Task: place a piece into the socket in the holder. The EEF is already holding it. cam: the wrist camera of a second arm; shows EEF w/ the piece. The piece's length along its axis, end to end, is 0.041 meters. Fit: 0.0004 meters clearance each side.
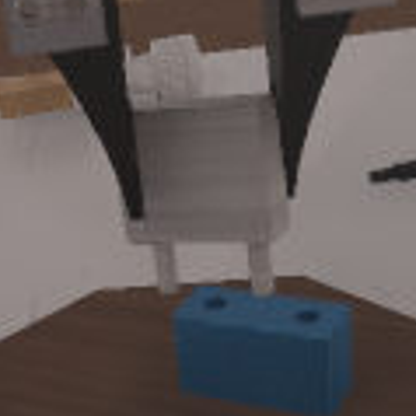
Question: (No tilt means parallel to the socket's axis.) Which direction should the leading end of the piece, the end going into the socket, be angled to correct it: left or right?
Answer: left
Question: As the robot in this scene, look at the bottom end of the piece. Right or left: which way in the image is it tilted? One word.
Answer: right
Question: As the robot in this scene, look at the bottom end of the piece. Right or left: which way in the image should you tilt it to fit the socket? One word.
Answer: left
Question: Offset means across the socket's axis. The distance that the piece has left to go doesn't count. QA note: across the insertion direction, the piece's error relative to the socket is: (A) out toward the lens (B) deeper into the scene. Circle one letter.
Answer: A
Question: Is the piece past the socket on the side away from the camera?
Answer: No
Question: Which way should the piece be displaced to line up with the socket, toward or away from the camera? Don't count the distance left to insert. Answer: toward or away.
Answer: away
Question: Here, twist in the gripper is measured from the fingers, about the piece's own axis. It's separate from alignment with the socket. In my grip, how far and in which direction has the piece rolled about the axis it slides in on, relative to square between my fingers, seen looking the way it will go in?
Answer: 31° clockwise
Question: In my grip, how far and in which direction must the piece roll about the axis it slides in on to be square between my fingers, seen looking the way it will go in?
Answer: 31° counterclockwise
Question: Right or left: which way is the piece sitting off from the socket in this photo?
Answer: left
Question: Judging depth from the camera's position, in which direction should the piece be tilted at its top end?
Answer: Toward the camera's position
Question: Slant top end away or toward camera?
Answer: toward
